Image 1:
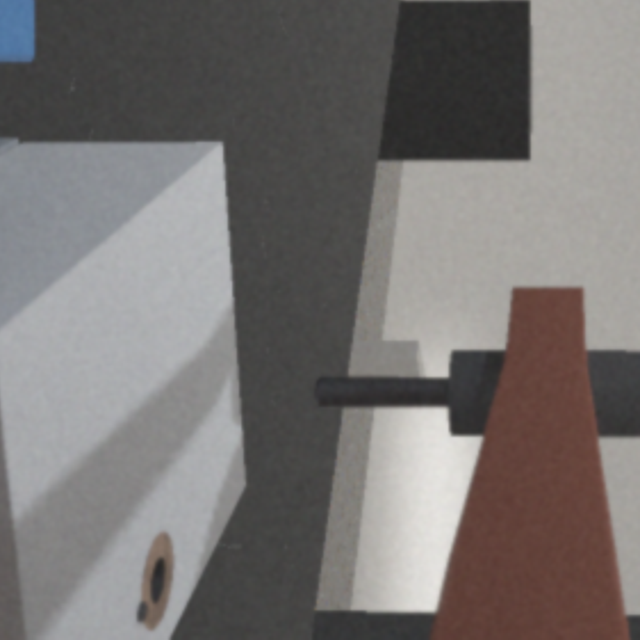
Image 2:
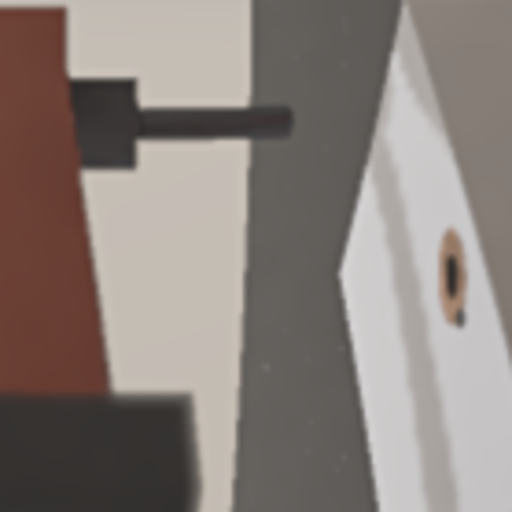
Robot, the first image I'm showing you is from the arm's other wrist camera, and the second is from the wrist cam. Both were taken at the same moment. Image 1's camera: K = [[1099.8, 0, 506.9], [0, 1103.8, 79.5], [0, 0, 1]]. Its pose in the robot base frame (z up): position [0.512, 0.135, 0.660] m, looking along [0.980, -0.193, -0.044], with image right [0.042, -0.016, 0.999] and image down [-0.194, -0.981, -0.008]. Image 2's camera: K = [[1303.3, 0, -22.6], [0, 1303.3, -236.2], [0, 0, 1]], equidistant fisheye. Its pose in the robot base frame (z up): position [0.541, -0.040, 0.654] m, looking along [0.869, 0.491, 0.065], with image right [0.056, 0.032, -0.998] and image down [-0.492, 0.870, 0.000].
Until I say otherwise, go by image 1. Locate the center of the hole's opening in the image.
(157, 580)
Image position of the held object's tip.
(316, 391)
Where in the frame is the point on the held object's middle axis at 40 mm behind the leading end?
(618, 393)
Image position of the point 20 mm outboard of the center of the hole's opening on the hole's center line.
(340, 582)
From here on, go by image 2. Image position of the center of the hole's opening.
(452, 276)
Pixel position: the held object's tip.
(291, 122)
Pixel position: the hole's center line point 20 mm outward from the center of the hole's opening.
(250, 287)
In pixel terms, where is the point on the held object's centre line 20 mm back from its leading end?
(118, 124)
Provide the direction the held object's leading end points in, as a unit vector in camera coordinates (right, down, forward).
[1.00, 0.00, -0.06]
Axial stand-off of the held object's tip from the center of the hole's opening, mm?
12 mm
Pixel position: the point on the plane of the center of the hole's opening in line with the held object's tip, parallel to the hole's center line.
(387, 118)
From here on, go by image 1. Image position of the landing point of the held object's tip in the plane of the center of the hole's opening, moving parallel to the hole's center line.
(231, 391)
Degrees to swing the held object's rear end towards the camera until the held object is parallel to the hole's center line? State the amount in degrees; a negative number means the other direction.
0.0
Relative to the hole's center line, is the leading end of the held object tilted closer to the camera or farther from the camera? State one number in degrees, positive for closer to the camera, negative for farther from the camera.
0.0
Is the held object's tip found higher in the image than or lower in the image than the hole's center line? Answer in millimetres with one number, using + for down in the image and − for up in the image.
-21
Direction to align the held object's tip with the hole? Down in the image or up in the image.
Down
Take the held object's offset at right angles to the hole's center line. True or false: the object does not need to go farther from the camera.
True
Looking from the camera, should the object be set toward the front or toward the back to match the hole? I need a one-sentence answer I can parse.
It should be set toward the front.
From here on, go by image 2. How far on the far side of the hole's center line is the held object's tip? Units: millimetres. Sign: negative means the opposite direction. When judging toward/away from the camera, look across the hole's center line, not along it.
25
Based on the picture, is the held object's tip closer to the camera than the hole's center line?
No
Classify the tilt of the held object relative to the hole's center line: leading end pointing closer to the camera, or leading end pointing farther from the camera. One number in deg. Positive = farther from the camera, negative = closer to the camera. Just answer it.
0.0
